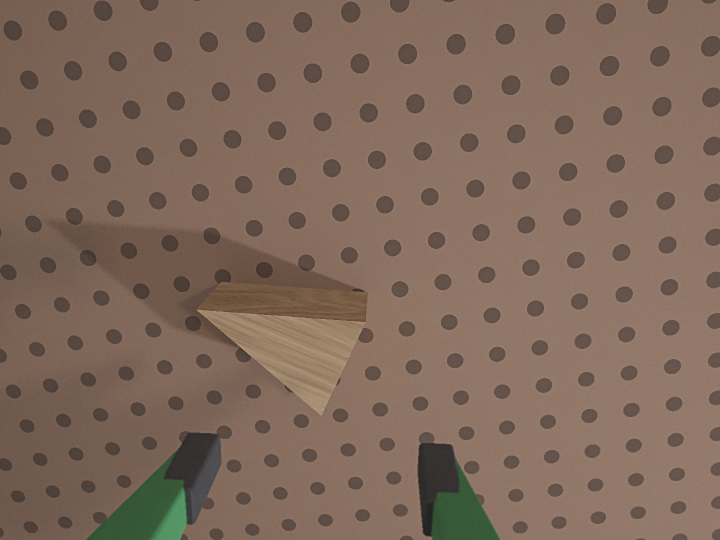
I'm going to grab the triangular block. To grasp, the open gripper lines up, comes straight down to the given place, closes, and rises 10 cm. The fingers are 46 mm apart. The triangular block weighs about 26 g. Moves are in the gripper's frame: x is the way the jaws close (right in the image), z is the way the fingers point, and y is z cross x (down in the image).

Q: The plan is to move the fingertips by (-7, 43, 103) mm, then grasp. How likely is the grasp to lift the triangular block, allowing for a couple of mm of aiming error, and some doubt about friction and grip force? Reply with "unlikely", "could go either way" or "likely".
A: could go either way

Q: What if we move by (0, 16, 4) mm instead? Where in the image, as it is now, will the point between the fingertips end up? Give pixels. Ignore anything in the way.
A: (320, 502)

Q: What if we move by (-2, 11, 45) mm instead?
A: (328, 397)

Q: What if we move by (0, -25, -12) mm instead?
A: (313, 379)
